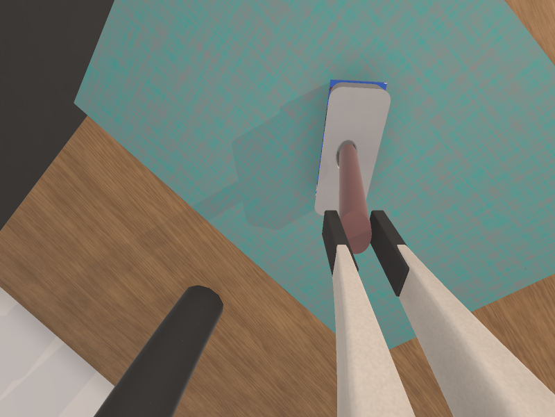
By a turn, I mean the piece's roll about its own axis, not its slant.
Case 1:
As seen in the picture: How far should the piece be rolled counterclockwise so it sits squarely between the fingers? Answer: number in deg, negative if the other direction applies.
-12
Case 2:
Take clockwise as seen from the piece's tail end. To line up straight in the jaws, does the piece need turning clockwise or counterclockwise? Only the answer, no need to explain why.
Clockwise
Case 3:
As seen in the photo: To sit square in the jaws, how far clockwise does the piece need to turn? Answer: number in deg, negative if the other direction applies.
12
